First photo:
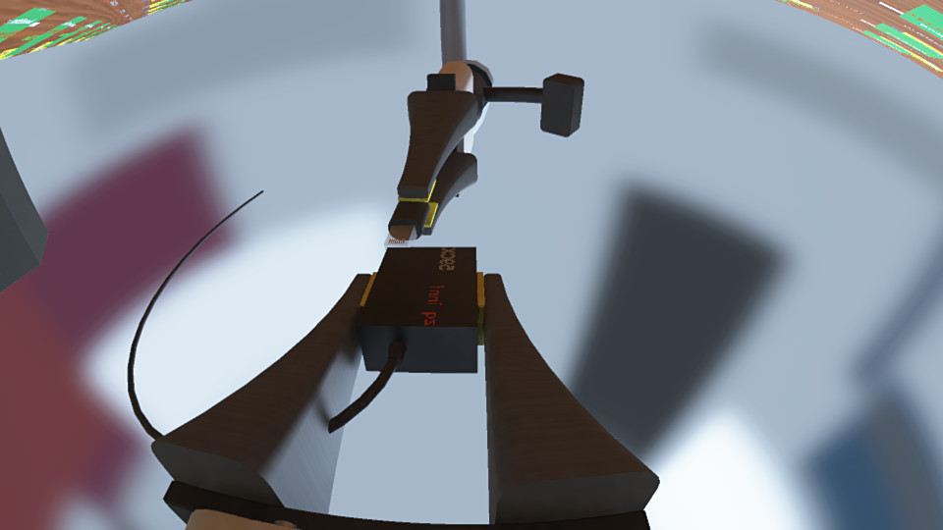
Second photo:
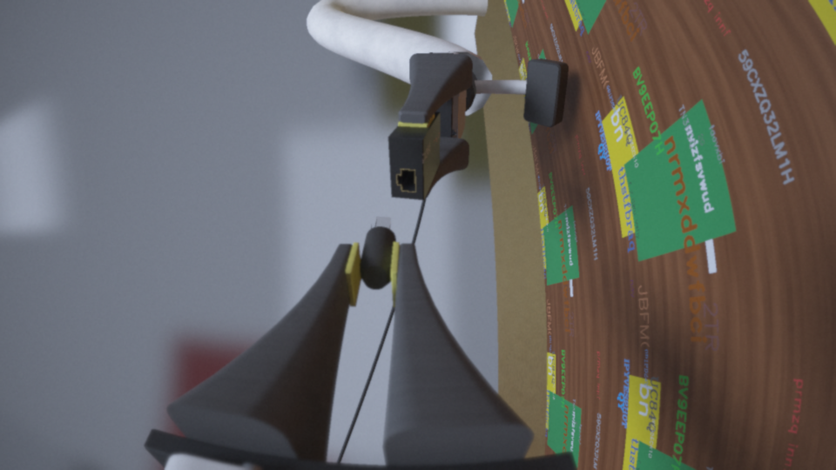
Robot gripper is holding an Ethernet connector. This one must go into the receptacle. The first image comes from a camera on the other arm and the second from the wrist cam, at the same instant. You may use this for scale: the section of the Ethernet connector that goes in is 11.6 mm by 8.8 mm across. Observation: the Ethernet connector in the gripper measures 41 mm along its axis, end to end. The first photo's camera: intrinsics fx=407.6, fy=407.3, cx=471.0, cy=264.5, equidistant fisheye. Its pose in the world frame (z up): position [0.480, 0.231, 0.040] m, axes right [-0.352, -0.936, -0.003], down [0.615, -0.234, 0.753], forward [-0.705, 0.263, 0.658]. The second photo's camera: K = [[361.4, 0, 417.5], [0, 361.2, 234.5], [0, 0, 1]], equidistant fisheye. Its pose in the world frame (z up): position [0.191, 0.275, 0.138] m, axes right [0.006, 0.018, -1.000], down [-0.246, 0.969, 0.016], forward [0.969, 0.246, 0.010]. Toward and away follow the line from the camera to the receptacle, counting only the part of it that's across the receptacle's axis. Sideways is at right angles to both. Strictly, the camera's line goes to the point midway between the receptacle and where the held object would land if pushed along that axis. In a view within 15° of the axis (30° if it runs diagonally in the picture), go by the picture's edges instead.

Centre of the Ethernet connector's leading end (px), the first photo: (396, 250)
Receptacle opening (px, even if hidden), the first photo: (417, 264)
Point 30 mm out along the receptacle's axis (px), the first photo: (424, 233)
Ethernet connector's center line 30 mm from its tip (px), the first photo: (411, 213)
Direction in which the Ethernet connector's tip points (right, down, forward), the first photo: [-0.11, 0.66, -0.74]
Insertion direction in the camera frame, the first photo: [0.00, 0.48, -0.88]
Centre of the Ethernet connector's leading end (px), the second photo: (383, 227)
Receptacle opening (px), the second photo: (408, 180)
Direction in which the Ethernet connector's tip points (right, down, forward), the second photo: [-0.01, -0.48, 0.88]
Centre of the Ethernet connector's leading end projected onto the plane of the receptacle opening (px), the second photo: (397, 201)
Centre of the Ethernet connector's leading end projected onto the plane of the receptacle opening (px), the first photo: (386, 278)
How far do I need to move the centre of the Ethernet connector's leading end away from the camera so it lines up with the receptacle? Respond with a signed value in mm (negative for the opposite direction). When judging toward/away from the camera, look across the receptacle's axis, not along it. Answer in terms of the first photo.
-10.2
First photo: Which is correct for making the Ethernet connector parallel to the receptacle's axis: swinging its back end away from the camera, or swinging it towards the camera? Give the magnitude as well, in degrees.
Away, 14°
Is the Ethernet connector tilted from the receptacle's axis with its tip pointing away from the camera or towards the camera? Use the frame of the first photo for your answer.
Away
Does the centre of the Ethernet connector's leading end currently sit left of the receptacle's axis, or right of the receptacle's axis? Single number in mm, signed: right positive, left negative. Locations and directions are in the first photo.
-10.0
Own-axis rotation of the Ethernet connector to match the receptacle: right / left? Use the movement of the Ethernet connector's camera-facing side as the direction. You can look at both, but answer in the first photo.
Right
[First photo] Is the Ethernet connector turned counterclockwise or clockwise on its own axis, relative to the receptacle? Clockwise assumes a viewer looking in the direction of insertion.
Clockwise
